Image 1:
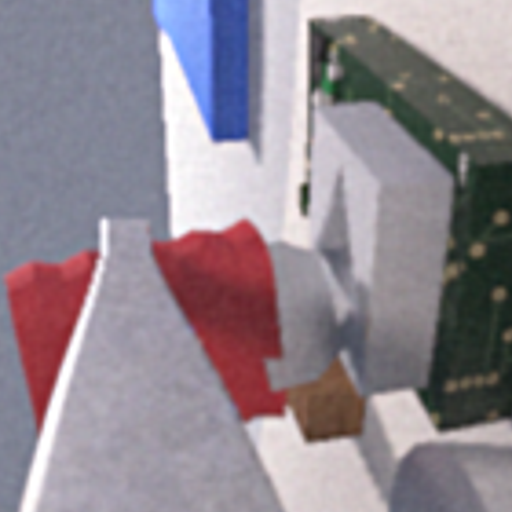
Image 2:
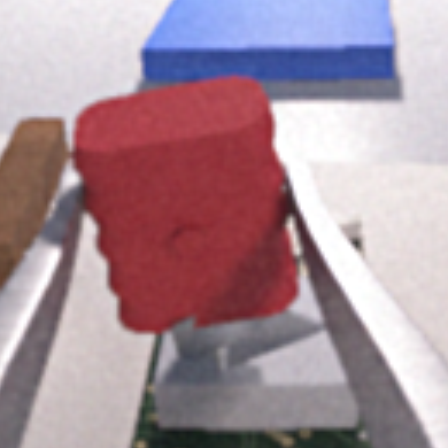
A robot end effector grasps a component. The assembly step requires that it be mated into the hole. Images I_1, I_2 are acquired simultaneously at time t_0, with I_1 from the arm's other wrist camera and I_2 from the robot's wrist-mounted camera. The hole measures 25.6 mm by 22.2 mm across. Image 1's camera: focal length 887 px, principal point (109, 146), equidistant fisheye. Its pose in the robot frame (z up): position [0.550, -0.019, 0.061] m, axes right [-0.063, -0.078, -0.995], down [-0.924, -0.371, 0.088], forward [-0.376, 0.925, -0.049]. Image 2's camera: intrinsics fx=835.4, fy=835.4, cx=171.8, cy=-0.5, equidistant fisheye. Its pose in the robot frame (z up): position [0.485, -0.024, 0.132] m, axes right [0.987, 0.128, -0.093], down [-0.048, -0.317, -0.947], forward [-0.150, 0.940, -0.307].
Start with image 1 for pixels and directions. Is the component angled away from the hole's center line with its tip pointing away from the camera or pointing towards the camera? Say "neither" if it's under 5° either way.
neither
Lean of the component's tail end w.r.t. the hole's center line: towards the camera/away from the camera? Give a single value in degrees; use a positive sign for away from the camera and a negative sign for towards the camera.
-2
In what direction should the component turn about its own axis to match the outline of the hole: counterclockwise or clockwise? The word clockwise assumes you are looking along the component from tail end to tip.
clockwise
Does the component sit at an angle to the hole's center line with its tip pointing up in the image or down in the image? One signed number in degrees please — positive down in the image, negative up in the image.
-7
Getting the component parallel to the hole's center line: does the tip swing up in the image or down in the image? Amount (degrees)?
down, 7°
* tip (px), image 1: (325, 304)
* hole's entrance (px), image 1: (337, 247)
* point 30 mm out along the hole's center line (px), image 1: (167, 266)
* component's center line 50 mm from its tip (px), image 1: (42, 368)
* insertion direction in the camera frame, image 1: [0.99, -0.09, 0.05]
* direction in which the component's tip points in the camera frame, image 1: [0.98, -0.19, 0.10]
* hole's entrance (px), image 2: (259, 327)
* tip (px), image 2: (215, 331)
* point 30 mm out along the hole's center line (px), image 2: (252, 208)
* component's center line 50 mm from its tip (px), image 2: (170, 125)
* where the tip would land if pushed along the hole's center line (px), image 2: (216, 342)
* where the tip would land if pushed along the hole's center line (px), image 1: (342, 302)
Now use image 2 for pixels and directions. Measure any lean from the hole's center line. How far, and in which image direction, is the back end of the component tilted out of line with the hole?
5° to the left
